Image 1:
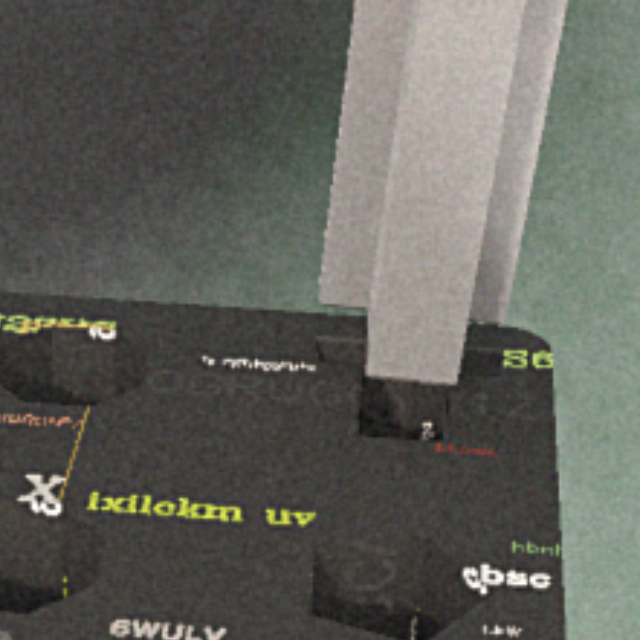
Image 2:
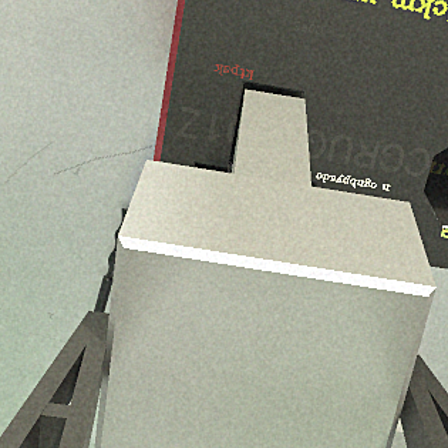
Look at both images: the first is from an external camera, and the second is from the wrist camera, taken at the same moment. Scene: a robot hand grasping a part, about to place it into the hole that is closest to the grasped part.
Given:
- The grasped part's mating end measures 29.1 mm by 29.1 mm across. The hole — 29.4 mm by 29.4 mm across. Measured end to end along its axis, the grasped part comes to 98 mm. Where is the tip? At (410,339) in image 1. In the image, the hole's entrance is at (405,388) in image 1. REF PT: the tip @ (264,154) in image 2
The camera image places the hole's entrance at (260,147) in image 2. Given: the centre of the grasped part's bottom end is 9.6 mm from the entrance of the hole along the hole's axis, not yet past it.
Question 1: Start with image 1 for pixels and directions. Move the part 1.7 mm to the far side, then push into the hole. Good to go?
Not yet. Swing the part's back end 3.2° left, pivoting on its tip. Then make that move, and slide it straight in.
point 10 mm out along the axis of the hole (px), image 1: (411,331)
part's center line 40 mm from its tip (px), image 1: (451,84)
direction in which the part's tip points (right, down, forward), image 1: [-0.06, 0.78, 0.62]
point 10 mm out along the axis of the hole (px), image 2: (262,162)
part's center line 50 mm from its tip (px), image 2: (259,247)
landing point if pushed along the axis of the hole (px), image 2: (262,141)
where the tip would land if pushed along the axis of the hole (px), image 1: (404,394)
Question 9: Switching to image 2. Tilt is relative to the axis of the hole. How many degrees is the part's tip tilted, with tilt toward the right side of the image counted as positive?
3.3°
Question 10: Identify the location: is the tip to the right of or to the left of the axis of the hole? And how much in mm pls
right, 0.6 mm
